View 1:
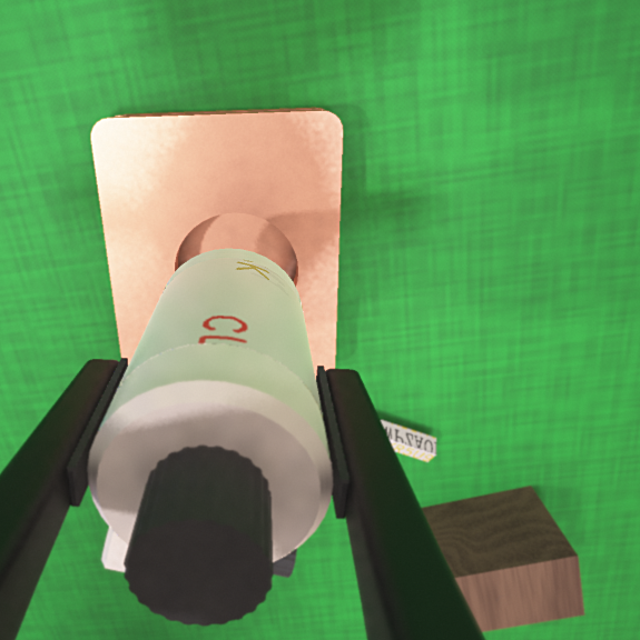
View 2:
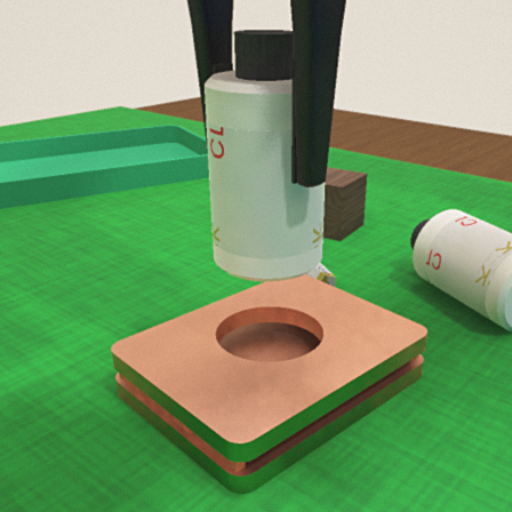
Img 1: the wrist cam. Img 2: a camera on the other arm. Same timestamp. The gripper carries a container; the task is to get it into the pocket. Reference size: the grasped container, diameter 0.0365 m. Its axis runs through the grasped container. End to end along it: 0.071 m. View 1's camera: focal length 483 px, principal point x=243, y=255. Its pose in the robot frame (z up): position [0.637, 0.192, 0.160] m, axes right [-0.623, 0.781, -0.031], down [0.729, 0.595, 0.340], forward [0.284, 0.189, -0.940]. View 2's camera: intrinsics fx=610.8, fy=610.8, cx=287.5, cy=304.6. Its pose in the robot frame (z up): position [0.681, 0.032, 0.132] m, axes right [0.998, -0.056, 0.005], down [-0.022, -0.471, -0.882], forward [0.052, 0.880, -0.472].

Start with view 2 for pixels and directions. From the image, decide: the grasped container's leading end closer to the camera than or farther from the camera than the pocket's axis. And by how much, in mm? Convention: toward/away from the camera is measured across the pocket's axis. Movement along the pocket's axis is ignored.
0.2 mm closer
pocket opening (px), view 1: x=236, y=272
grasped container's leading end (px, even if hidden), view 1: x=231, y=312
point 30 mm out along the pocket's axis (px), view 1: x=230, y=316
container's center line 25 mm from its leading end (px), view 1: x=224, y=365
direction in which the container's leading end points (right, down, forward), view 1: [0.03, -0.34, 0.94]
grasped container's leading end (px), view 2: x=268, y=260
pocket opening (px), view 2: x=269, y=332
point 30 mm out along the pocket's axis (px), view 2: x=269, y=255
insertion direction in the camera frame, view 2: [-0.01, 0.88, 0.47]
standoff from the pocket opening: 28.3 mm
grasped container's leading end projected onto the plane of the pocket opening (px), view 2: x=268, y=332
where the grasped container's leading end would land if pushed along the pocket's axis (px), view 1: x=236, y=271
